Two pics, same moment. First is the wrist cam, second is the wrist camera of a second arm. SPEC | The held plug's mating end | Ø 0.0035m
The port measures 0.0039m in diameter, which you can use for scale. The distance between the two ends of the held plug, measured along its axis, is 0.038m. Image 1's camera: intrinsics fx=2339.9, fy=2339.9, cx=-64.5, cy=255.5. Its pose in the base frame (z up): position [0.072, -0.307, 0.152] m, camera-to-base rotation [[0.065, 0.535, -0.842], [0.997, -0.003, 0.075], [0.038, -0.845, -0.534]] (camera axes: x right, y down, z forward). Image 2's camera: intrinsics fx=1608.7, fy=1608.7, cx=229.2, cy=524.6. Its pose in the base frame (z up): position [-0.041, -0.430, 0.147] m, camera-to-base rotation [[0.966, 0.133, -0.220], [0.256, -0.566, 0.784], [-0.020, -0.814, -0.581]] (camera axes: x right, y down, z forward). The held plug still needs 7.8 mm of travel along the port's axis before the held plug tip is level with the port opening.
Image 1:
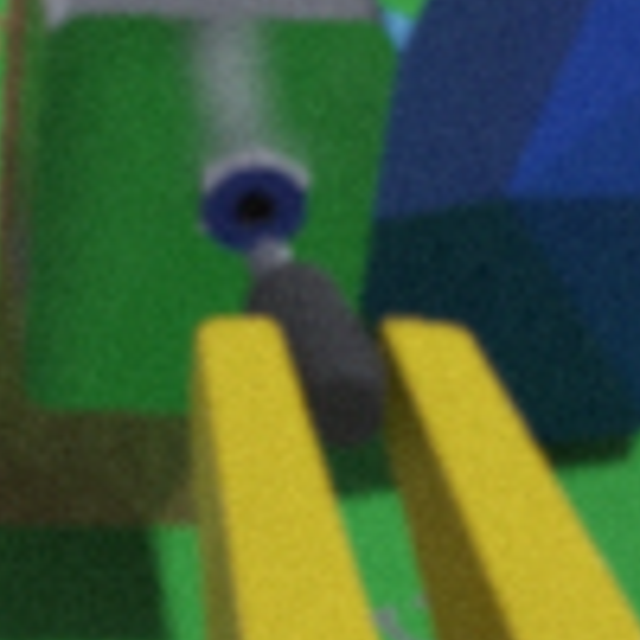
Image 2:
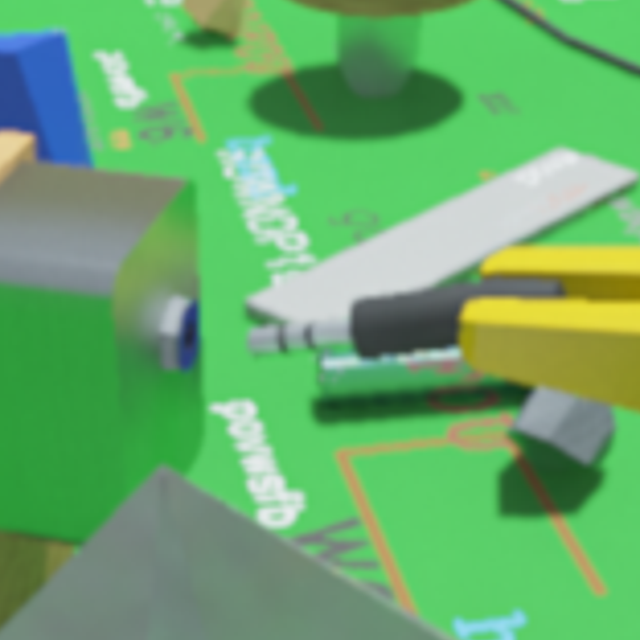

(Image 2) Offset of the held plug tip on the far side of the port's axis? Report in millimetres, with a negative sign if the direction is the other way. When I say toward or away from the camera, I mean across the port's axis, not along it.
0
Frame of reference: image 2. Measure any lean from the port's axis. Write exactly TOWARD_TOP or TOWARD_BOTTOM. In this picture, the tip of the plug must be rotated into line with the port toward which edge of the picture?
TOWARD_TOP
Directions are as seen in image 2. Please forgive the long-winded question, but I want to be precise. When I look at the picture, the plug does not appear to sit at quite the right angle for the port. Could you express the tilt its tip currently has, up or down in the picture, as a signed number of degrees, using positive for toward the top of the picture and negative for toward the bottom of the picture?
-13.8°
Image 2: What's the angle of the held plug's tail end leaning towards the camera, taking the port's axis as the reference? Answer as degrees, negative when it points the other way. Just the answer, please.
10.3
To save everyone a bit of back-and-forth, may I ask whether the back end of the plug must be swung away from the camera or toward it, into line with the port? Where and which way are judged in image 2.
Away
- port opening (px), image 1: (254, 209)
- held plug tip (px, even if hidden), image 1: (267, 259)
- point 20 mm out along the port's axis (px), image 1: (289, 346)
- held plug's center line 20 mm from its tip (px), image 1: (304, 333)
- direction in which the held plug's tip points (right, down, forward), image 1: [0.00, -0.26, 0.96]
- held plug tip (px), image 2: (251, 344)
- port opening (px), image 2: (189, 335)
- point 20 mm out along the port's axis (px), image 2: (350, 357)
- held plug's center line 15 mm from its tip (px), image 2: (368, 328)
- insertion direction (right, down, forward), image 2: [-0.95, -0.16, 0.26]
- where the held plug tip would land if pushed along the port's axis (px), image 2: (189, 335)
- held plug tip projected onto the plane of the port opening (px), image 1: (254, 209)
